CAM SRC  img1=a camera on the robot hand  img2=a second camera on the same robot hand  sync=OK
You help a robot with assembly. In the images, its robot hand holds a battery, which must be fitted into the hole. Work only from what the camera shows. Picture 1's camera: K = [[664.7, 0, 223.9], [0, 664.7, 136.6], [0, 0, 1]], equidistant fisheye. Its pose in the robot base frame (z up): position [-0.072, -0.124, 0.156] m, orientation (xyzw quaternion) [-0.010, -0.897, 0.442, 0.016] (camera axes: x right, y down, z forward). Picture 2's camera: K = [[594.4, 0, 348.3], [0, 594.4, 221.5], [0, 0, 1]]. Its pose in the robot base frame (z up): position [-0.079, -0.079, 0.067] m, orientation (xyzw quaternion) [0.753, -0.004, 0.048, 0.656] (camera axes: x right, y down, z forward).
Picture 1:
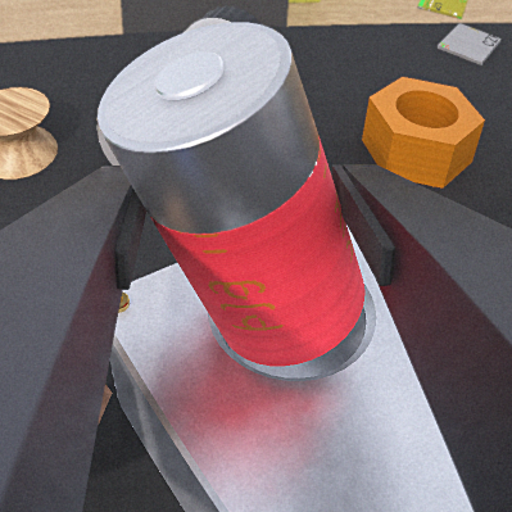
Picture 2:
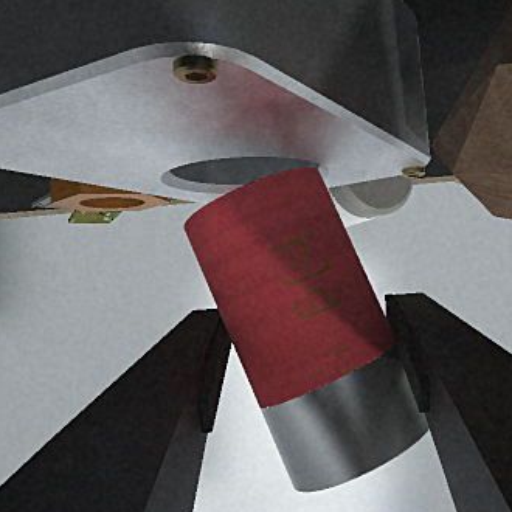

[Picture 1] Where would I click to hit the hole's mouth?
(292, 309)
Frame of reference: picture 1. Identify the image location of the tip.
(290, 301)
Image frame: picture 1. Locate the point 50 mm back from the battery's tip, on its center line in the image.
(213, 130)
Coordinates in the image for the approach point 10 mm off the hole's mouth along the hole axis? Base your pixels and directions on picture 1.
(297, 281)
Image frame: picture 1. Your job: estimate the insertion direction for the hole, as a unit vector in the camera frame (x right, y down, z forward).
[-0.02, 0.79, 0.61]
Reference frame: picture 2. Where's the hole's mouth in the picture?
(246, 177)
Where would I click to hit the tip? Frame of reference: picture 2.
(252, 199)
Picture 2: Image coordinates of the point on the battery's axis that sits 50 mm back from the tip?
(343, 404)
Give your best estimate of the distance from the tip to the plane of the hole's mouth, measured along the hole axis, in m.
0.006 m
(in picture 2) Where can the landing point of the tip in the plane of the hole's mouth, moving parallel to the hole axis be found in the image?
(251, 175)
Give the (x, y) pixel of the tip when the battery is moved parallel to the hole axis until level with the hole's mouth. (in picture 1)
(288, 316)
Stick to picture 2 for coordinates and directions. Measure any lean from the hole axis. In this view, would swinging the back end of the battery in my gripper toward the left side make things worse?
No
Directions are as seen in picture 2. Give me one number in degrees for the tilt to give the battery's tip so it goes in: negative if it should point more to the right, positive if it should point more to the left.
-20°
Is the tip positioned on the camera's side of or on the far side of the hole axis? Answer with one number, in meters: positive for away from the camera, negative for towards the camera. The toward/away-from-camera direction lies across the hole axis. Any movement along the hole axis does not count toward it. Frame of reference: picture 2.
-0.002
